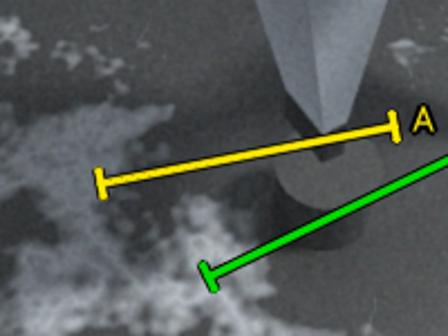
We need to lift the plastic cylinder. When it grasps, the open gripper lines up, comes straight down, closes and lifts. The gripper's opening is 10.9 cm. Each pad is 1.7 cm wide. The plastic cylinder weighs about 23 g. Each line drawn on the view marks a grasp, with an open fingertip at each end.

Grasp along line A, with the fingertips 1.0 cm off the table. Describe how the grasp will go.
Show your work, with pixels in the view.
Open fingertips: (101, 183) and (394, 126)
Way in: clear.
The fingers overlap it by 1.5 cm from their tips.
They only catch its edge, so the first finger pushes it aside.
Answer: A finger catches its edge, and pushes it aside.
